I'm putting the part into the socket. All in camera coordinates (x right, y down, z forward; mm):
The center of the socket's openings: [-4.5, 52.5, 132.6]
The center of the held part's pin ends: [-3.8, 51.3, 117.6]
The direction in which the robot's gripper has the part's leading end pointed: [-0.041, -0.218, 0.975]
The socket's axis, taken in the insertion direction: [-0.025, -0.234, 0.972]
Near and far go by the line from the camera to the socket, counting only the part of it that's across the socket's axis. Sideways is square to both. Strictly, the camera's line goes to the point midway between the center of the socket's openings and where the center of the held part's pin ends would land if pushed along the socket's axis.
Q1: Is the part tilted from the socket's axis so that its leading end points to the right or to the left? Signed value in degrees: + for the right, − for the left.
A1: -1

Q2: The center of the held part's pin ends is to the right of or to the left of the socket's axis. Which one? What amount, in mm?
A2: 0.2 mm right

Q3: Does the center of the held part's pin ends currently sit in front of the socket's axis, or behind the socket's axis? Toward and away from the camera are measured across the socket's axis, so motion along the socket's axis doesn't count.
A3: in front

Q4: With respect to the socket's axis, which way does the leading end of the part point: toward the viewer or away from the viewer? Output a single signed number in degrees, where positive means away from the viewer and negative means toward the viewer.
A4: +1
